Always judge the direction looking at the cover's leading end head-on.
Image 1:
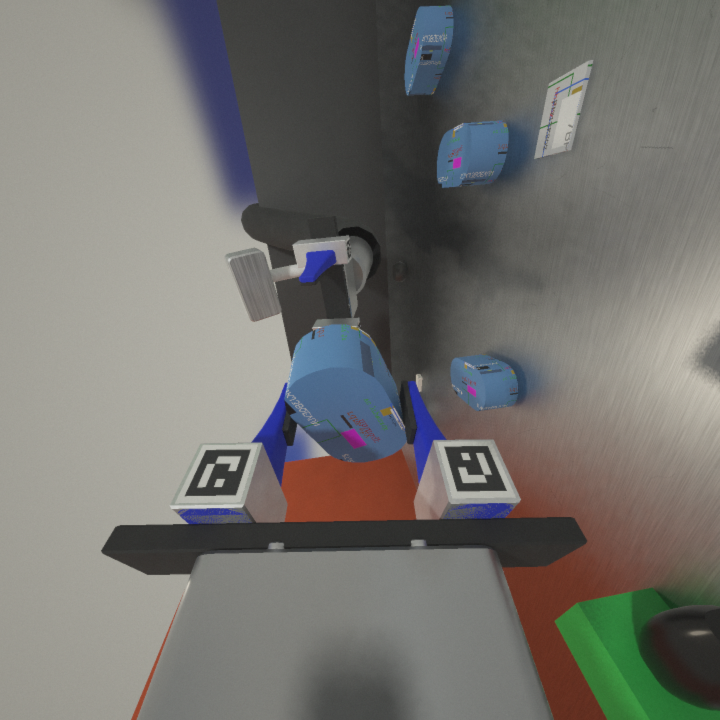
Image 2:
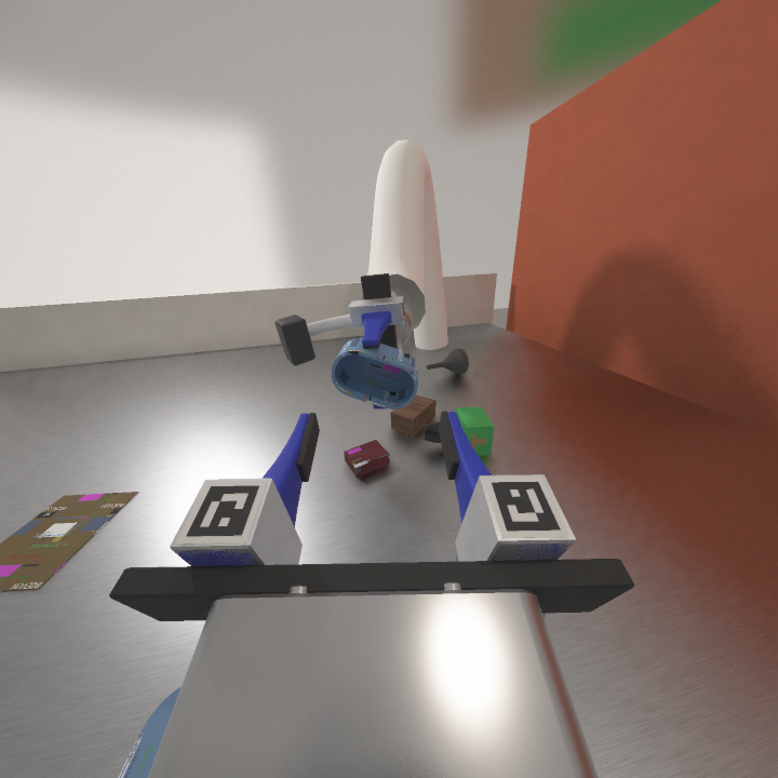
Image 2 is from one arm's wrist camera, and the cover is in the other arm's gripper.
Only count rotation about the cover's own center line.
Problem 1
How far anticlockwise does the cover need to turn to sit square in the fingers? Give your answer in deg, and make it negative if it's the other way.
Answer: 24
